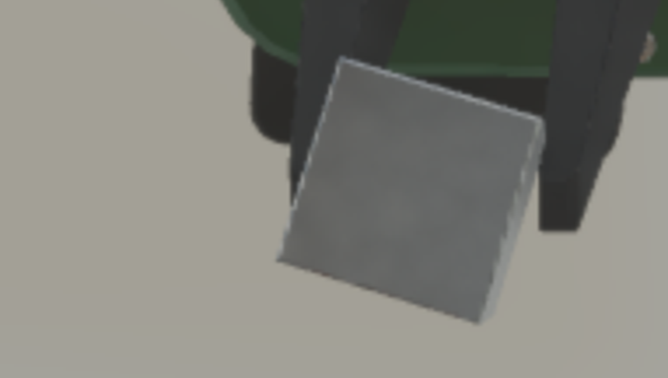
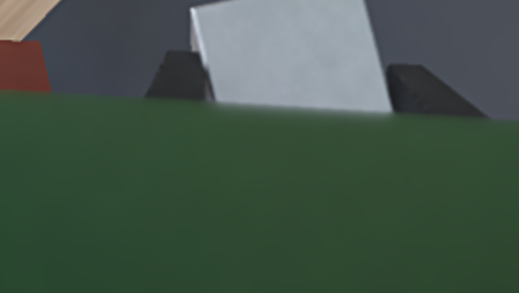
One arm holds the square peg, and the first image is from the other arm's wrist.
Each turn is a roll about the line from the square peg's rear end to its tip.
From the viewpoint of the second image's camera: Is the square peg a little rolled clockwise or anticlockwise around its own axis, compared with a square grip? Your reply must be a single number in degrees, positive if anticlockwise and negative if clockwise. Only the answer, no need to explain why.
+16

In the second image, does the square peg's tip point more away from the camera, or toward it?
Away

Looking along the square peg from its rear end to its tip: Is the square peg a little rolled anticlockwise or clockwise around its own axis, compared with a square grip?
Anticlockwise
